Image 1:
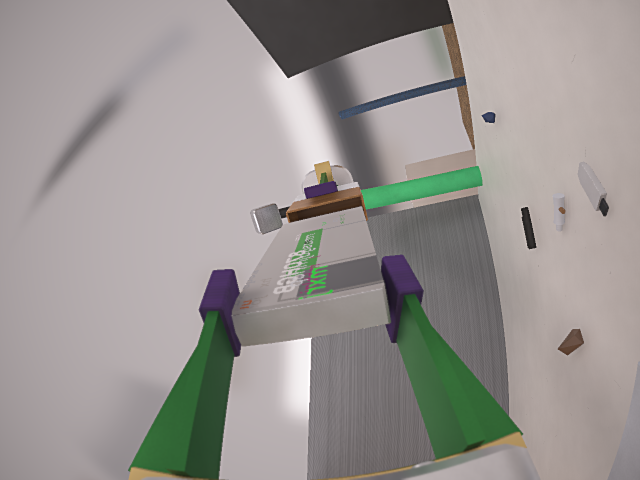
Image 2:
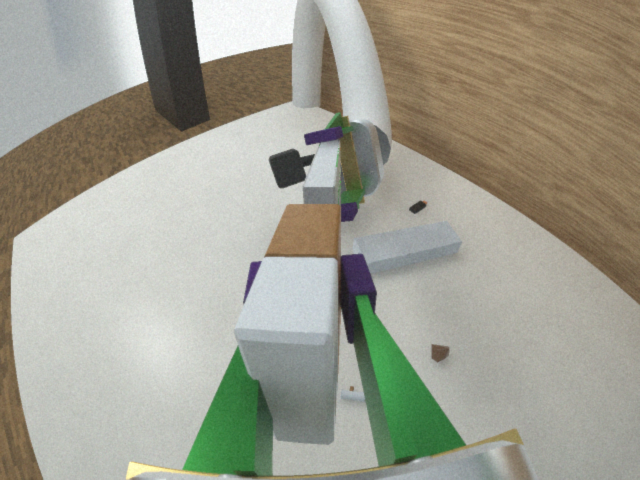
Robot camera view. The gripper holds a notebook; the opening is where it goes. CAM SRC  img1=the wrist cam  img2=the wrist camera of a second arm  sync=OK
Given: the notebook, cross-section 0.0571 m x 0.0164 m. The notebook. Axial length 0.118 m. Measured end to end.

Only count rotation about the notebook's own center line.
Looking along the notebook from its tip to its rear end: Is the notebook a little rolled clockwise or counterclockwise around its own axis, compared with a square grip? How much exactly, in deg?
Clockwise, 11°
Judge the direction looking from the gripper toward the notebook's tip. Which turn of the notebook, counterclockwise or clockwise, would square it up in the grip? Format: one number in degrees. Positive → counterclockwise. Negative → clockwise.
-11
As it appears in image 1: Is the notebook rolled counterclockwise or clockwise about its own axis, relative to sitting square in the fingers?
Counterclockwise
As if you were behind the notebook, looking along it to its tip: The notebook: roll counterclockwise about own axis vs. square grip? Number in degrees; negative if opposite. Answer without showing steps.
11
